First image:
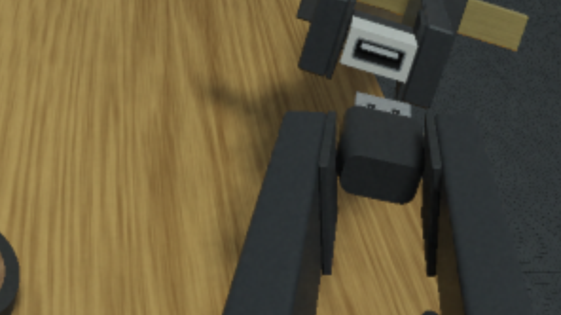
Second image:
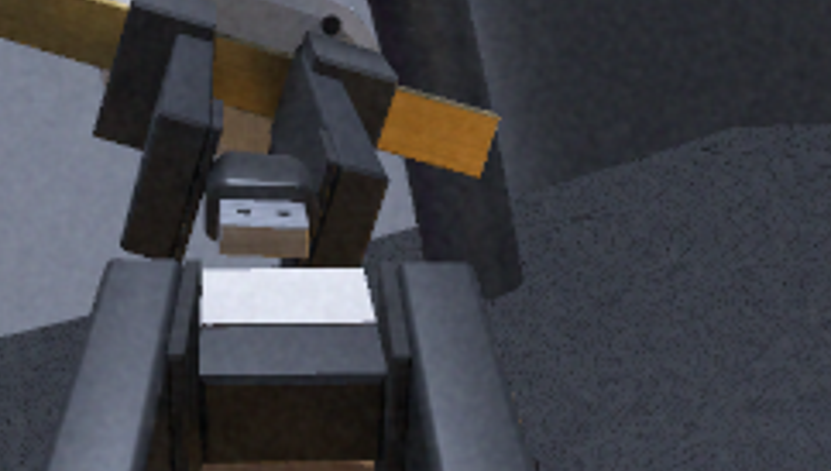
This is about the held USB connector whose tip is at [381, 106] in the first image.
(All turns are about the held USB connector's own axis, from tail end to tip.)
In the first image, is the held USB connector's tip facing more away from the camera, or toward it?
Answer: away
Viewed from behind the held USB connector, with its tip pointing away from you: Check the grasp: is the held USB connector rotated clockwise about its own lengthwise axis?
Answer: yes
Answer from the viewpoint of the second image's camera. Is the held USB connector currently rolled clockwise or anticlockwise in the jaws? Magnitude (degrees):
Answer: anticlockwise, 14 degrees
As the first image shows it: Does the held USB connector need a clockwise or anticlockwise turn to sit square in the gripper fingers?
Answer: anticlockwise
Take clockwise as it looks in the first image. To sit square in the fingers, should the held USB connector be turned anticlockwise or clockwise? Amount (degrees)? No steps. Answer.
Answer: anticlockwise, 14 degrees
